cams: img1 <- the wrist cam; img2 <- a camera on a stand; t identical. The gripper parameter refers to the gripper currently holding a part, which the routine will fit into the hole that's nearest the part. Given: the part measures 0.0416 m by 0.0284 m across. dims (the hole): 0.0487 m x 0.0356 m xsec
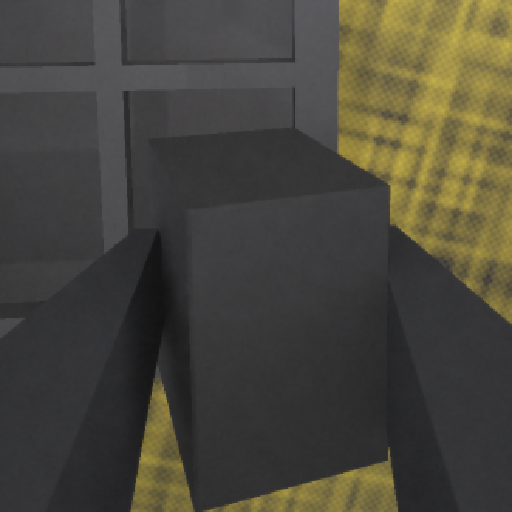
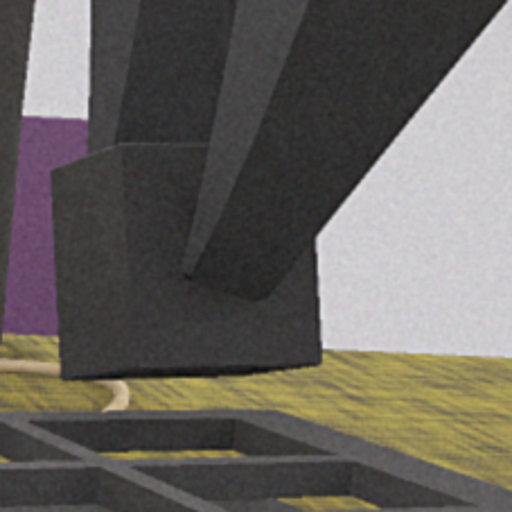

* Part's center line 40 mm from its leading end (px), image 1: (291, 339)
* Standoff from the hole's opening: 12 mm
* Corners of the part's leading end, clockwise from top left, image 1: (149, 141), (290, 129), (292, 321), (156, 347)
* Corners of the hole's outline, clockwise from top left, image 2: (24, 420), (235, 417), (337, 454), (112, 459)
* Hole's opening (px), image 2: (177, 437)
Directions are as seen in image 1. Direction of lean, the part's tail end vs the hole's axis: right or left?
Right
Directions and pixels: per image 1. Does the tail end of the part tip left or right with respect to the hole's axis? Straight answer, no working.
Right
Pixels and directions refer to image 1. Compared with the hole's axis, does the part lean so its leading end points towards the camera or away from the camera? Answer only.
Away
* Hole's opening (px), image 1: (212, 201)
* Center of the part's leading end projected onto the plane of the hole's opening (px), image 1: (226, 214)
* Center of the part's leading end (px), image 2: (189, 373)
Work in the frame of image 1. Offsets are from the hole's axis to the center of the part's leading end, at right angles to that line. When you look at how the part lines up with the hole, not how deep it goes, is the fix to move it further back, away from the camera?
No
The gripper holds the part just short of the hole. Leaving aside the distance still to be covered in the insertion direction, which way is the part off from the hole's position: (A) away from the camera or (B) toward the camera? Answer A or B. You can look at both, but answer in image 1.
A
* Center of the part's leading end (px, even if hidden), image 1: (224, 236)
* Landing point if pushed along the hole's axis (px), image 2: (183, 434)
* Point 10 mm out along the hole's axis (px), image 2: (183, 386)
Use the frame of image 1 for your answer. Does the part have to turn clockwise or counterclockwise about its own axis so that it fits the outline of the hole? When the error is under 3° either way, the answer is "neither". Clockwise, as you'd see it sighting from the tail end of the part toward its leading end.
neither
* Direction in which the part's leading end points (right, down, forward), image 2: [0.05, 1.00, -0.02]
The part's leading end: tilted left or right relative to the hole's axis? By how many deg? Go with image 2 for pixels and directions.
Right, 8°
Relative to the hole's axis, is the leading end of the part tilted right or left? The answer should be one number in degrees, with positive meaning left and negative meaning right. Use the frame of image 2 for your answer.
-8
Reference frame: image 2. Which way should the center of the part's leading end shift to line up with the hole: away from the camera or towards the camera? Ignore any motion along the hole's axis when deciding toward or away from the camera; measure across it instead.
Towards
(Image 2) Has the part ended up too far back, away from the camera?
Yes
